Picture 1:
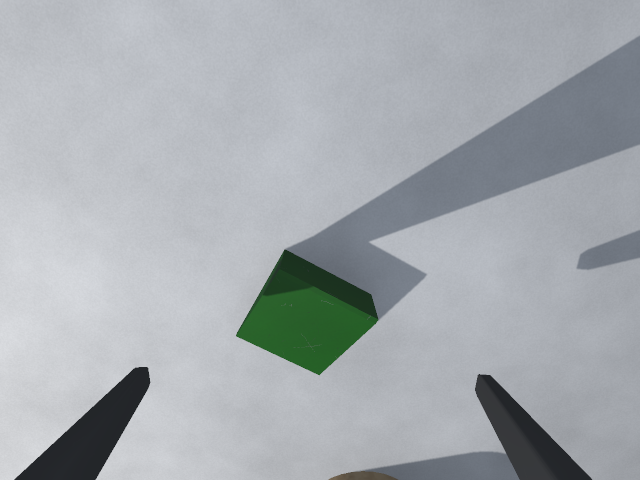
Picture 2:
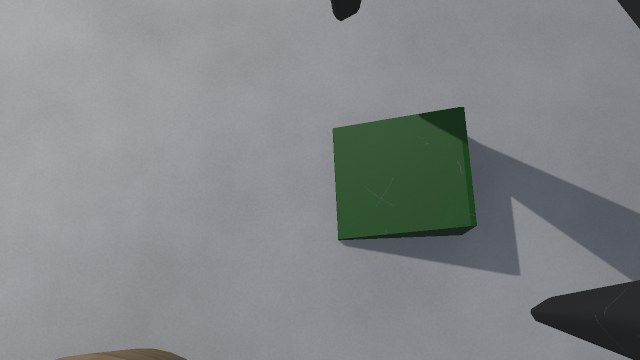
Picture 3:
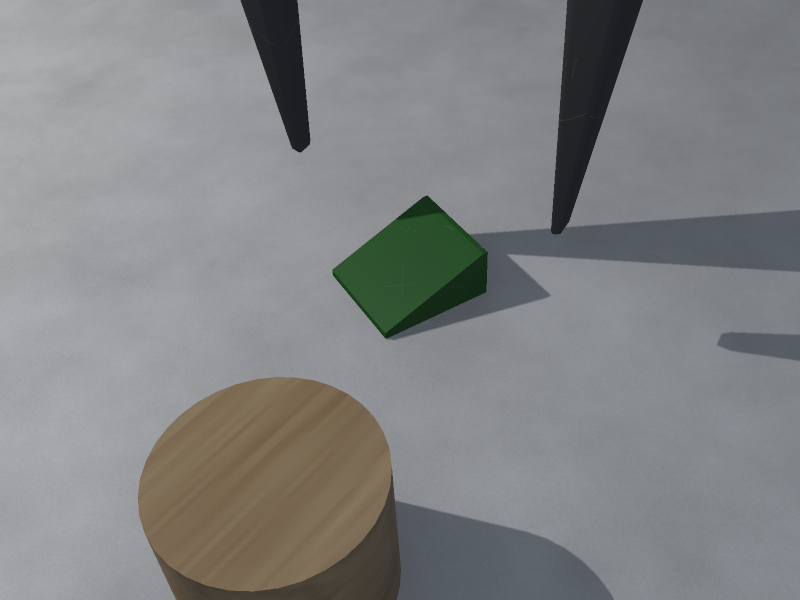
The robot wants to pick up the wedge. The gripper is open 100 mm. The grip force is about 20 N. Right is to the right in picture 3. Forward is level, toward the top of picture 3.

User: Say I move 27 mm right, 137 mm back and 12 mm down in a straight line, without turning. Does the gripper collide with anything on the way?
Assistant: Yes.
